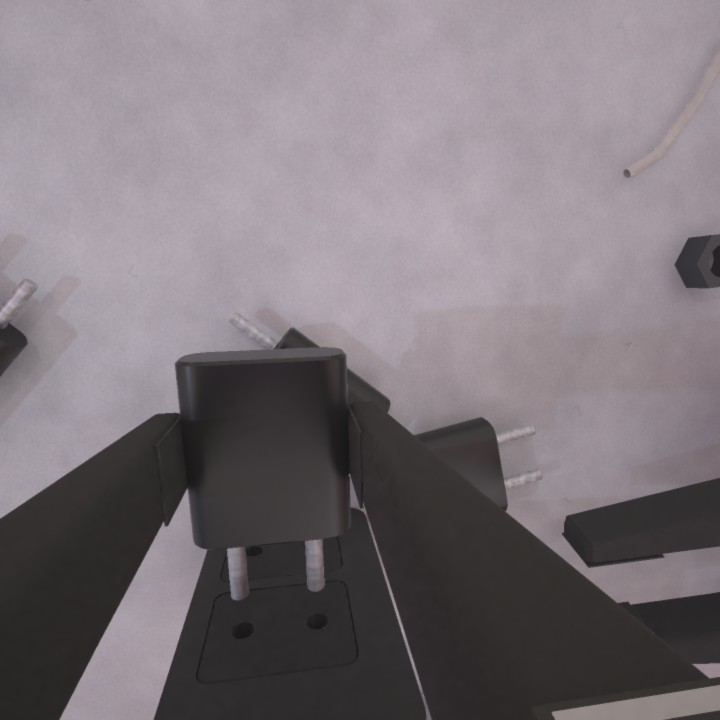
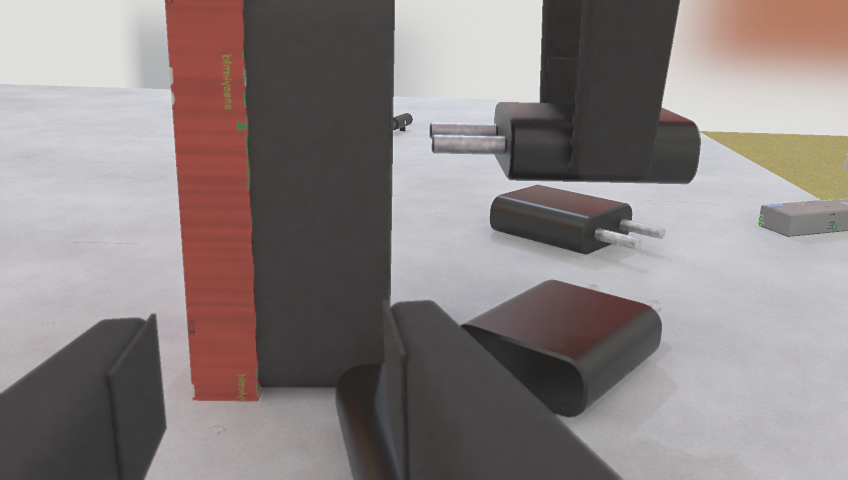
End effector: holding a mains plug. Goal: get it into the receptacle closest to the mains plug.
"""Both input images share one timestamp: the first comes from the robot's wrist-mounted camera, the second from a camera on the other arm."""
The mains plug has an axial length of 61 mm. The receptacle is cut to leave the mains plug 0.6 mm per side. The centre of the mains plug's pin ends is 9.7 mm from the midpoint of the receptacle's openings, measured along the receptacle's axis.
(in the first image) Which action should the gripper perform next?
It's lined up and straight, so push it straight in.
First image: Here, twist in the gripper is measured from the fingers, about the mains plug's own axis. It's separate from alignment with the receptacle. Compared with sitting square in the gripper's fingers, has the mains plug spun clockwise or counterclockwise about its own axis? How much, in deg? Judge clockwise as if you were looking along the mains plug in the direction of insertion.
0°
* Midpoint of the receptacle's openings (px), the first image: (280, 624)
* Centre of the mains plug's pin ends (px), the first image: (278, 591)
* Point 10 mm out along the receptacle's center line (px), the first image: (278, 590)
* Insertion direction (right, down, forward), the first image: [0.02, 0.98, 0.20]
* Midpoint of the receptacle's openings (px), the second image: (391, 136)
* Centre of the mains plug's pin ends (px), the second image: (430, 137)
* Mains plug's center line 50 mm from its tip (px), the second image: (629, 141)
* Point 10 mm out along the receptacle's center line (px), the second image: (431, 137)
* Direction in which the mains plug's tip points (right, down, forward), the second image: [-1.00, -0.02, -0.03]
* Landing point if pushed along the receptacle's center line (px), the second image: (391, 136)
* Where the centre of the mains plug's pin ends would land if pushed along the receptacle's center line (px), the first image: (280, 624)
